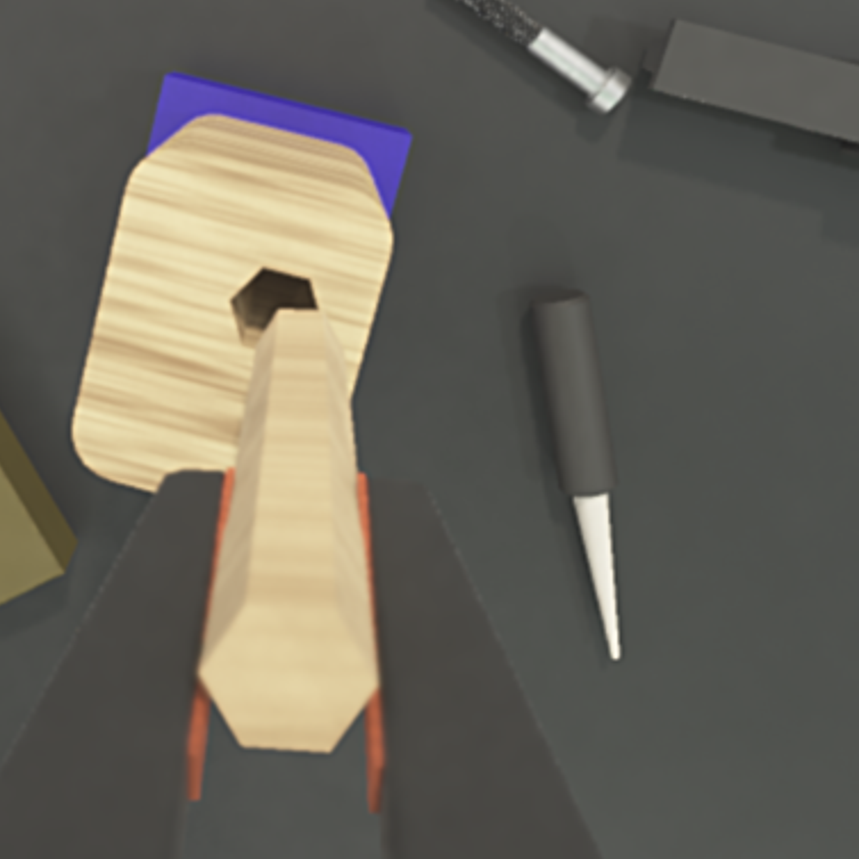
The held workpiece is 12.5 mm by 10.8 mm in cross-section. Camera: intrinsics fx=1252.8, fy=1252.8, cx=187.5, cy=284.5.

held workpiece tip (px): [299, 347]
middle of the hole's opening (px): [276, 312]
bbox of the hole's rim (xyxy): [230, 268, 321, 356]
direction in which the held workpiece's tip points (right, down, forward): [0.10, -0.20, 0.97]
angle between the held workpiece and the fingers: 10 deg
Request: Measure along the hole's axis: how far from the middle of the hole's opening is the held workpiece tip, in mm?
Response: Can't tell exactly when looking along the axis: probably 0 to 12 mm. A look from the side would settle it.
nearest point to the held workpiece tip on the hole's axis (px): [274, 327]
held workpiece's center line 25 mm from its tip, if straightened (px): [298, 399]
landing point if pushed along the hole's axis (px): [300, 331]
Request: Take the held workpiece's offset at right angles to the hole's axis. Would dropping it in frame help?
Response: No
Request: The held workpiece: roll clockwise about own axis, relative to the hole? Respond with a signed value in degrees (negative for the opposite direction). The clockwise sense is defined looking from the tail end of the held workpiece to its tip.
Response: -12
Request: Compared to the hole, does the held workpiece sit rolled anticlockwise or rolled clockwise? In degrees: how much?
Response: 12 deg anticlockwise
